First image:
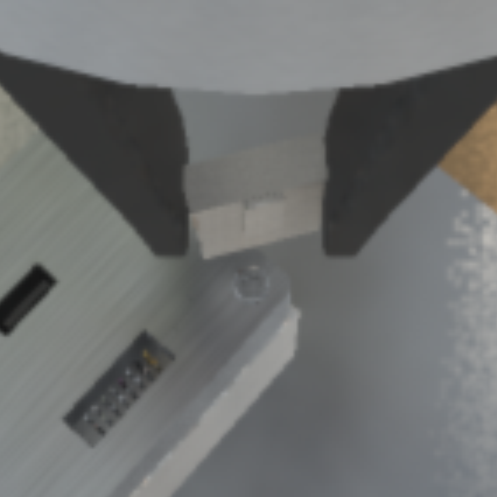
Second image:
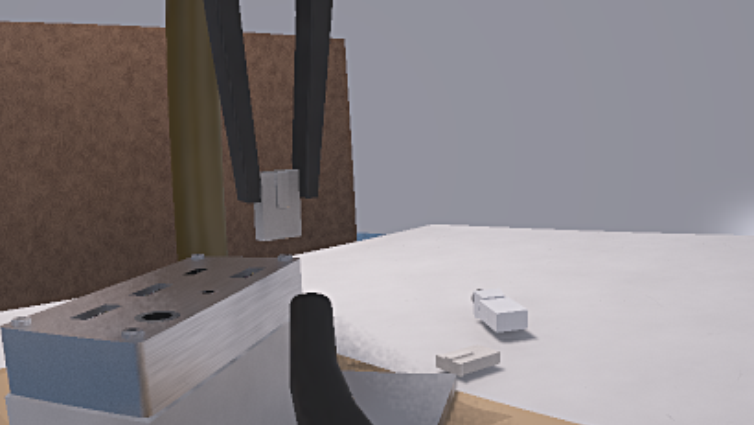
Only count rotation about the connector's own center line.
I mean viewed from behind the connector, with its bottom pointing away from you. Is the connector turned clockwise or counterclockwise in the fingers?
counterclockwise
